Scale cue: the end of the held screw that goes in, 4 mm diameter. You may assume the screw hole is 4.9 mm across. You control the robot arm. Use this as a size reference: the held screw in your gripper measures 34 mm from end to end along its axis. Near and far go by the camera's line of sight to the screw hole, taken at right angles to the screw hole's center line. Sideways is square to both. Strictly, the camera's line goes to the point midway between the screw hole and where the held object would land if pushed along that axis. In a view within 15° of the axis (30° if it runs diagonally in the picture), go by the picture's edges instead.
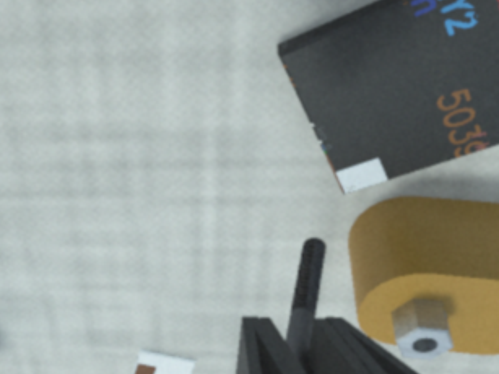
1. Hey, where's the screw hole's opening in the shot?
[424, 345]

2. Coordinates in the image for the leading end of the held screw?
[314, 245]

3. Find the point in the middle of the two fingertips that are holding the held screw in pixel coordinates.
[286, 357]

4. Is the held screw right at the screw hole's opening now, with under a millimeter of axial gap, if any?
no

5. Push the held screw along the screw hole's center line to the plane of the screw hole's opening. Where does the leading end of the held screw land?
[311, 213]

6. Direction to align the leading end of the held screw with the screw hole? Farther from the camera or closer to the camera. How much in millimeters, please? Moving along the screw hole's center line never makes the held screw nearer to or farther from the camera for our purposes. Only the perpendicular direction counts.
41.7 mm farther

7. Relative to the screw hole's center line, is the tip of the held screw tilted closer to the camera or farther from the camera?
farther

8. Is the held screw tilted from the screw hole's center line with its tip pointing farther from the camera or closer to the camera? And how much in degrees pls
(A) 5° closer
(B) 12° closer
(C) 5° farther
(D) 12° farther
C

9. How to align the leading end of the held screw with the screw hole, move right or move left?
right

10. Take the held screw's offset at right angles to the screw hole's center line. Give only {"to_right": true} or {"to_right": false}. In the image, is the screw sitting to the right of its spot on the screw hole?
{"to_right": false}

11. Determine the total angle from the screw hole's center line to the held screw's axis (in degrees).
10

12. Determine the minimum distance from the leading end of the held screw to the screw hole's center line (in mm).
44.8
